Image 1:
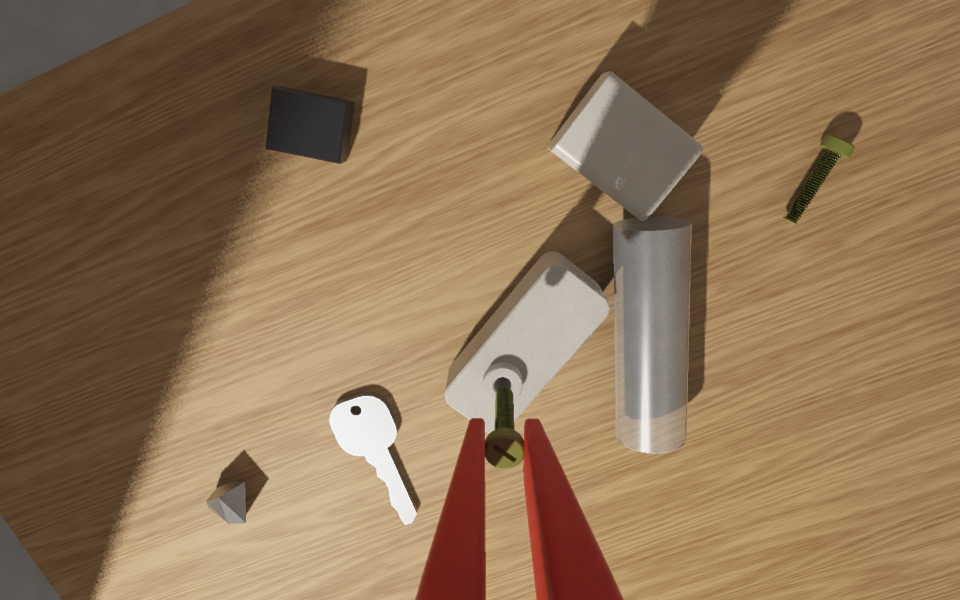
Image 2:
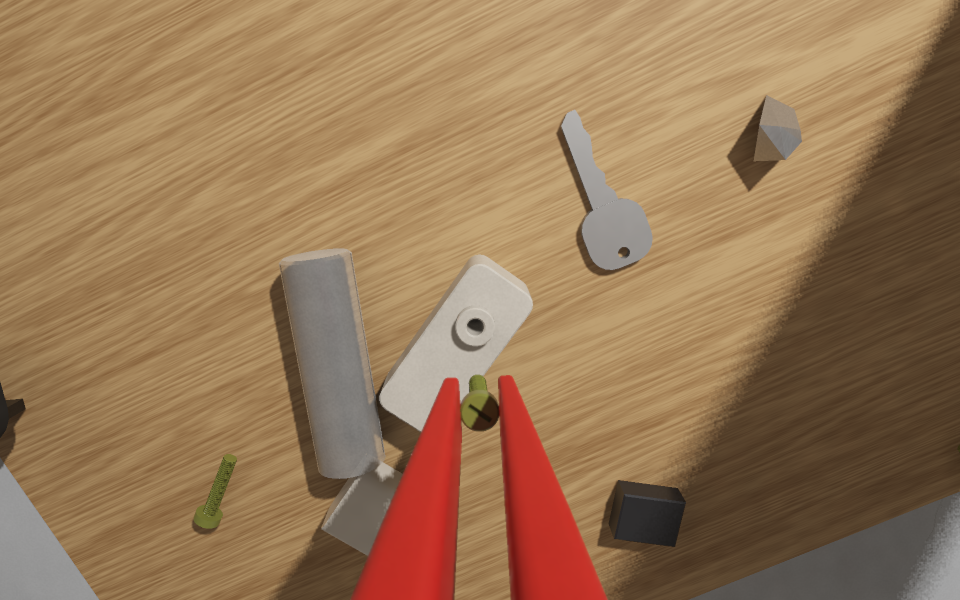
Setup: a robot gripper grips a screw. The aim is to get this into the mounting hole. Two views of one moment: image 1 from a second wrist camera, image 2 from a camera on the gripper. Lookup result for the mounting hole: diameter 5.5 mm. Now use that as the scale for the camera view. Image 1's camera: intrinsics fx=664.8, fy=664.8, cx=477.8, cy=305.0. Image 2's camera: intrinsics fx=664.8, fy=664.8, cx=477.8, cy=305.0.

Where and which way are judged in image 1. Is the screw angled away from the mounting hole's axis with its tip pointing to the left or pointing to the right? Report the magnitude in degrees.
Right, 1 deg
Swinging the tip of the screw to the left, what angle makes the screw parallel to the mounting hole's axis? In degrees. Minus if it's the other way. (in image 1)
1
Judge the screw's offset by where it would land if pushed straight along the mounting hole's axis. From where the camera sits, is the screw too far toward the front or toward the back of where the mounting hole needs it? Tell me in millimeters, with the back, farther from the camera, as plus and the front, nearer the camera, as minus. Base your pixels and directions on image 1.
-8.8 mm
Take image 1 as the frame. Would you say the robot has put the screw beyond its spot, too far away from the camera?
No
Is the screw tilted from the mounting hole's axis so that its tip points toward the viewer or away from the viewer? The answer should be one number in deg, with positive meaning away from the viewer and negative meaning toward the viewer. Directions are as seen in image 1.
-5
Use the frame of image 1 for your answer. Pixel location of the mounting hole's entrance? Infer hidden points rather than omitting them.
(502, 385)
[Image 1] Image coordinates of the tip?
(504, 394)
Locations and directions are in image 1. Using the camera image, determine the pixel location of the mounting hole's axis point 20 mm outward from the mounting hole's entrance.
(504, 414)
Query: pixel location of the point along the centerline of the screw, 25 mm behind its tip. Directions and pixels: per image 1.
(504, 447)
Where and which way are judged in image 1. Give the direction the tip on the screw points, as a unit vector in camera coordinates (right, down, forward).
[0.04, -0.37, 0.93]
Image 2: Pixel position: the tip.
(477, 382)
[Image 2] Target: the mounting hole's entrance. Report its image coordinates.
(475, 327)
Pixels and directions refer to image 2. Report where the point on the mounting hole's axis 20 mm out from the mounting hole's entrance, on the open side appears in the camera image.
(475, 346)
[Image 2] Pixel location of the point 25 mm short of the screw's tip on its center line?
(479, 410)
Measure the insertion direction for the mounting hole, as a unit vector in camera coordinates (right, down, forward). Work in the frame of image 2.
[-0.01, -0.23, 0.97]
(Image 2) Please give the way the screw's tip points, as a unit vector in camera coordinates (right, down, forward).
[-0.02, -0.15, 0.99]
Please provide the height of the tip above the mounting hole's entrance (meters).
0.0256 m
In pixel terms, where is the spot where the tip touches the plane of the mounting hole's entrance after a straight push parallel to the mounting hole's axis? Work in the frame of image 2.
(477, 354)
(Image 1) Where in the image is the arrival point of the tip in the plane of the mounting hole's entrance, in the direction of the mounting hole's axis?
(502, 359)
